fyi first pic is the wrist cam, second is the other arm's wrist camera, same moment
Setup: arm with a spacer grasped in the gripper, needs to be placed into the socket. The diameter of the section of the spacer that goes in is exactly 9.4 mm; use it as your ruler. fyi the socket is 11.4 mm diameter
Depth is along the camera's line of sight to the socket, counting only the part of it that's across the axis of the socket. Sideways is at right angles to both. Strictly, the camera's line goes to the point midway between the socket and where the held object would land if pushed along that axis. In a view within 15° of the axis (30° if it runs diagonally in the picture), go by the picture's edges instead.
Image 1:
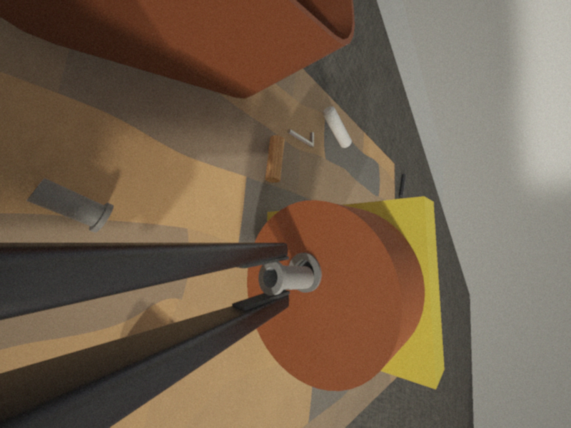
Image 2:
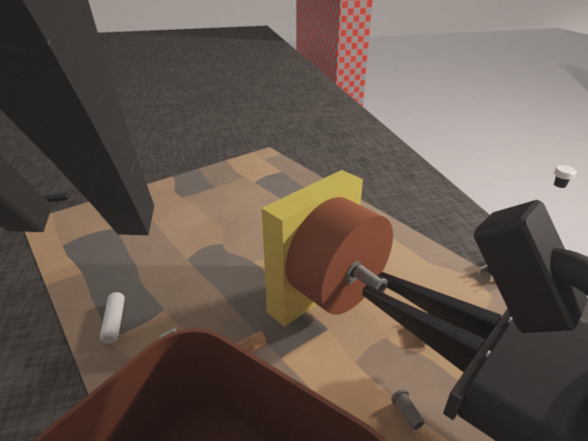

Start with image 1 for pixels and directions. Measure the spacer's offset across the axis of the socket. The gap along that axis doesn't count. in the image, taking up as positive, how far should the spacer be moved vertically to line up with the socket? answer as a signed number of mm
+2.3 mm

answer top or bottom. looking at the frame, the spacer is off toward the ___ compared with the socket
bottom

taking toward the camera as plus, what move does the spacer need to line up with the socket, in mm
-1.9 mm

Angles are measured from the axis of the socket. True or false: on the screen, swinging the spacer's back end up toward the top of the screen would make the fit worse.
True

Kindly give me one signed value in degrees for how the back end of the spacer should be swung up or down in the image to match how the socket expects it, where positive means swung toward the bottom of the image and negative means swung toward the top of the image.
+6°

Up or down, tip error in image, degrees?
Down 6°
